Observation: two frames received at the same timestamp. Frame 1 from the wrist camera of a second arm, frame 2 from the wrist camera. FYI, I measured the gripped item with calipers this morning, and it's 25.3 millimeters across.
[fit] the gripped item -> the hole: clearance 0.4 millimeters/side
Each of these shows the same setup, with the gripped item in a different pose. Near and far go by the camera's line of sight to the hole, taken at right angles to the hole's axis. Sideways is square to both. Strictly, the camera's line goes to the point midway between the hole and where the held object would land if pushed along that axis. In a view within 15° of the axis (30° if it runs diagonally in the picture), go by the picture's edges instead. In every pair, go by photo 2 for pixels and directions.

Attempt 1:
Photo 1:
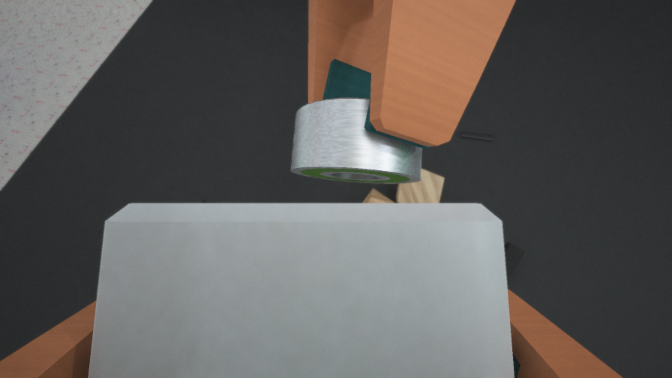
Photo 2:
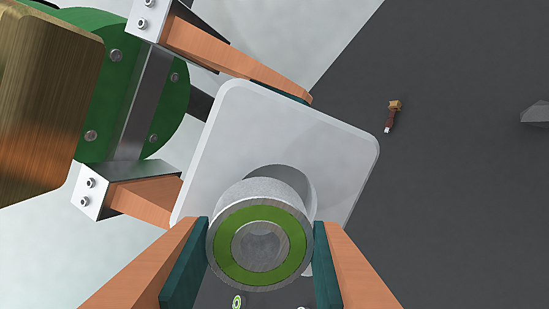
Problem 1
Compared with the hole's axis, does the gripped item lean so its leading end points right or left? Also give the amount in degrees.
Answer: Right, 4°
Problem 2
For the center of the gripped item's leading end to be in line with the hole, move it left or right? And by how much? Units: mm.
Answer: Right, 5.0 mm
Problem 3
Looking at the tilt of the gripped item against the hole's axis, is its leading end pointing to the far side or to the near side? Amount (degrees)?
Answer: Near side, 3°
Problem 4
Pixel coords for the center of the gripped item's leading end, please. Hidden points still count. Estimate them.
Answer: (260, 219)
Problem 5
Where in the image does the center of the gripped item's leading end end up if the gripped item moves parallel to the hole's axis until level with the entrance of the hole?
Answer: (258, 209)
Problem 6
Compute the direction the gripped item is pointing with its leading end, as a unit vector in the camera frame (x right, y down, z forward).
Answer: [-0.06, -0.24, 0.97]

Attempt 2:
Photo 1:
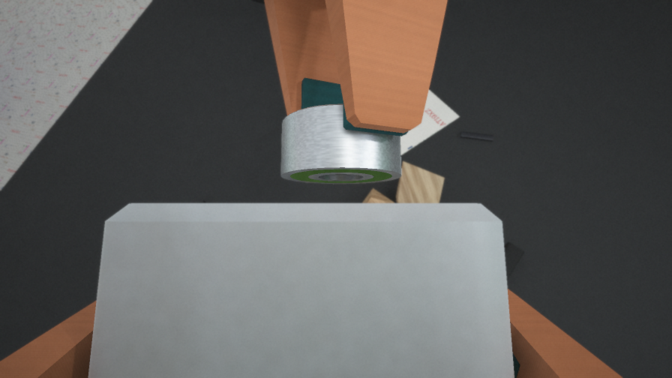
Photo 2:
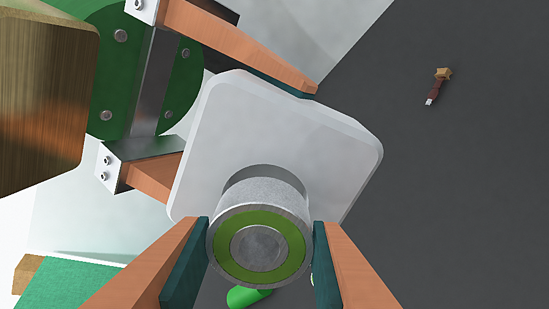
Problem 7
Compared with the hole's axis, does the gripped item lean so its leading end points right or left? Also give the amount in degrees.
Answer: 0°
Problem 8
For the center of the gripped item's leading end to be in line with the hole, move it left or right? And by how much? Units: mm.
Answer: 0.0 mm
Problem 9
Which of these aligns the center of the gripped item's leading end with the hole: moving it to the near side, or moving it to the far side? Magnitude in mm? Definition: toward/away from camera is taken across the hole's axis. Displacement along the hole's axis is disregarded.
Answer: 0.0 mm
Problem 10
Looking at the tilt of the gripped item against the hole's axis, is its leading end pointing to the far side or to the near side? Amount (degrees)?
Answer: 0°
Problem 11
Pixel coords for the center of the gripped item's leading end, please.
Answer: (262, 218)
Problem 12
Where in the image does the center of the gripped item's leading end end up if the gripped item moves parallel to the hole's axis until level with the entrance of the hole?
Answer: (264, 203)
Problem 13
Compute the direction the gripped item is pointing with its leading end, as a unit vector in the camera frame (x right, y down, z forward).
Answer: [0.03, -0.34, 0.94]

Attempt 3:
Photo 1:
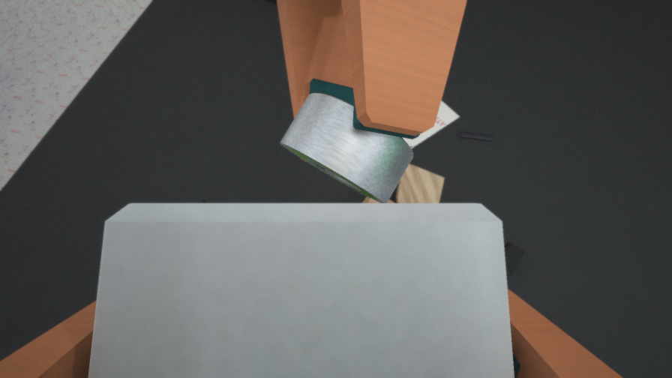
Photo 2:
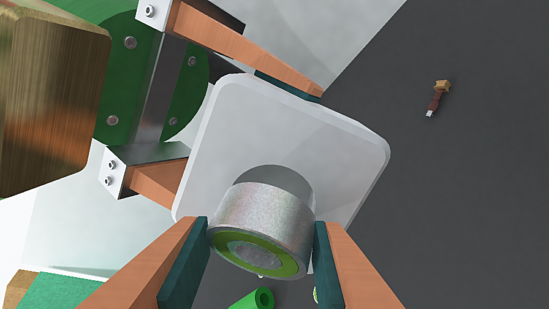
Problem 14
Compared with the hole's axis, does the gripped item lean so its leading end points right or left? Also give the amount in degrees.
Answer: Right, 13°
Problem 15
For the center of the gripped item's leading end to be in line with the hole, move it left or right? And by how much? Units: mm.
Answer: Right, 0.4 mm
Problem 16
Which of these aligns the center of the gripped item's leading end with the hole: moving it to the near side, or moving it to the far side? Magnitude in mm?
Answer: Far side, 2.0 mm
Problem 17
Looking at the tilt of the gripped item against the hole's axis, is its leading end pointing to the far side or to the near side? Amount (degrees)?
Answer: Near side, 28°
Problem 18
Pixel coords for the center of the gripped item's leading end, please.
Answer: (269, 213)
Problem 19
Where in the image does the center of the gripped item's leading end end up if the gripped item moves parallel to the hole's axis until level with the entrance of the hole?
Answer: (270, 199)
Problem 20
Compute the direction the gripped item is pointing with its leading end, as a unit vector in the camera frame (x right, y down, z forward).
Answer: [0.29, -0.66, 0.69]

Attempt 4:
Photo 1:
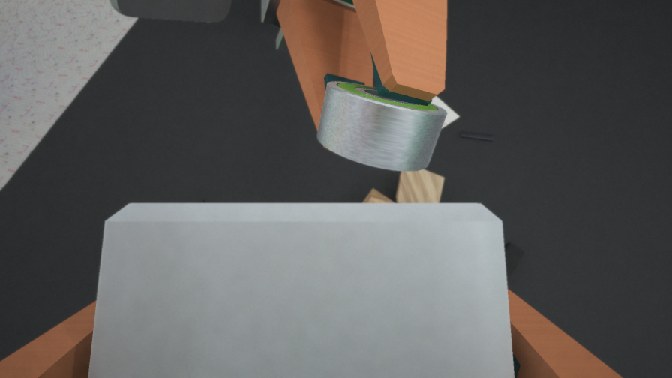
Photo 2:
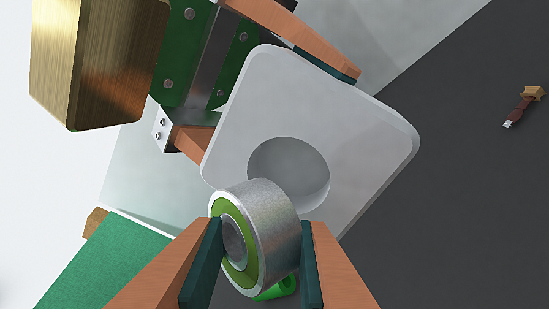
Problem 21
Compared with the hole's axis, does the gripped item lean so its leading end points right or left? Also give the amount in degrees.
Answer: Right, 32°
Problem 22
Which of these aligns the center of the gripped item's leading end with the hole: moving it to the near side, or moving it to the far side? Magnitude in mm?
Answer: Near side, 7.3 mm
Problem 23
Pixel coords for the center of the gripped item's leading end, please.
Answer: (268, 224)
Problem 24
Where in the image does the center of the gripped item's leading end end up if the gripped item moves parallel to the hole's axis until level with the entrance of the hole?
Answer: (281, 197)
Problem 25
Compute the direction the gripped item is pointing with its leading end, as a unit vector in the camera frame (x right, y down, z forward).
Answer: [0.76, -0.15, 0.63]
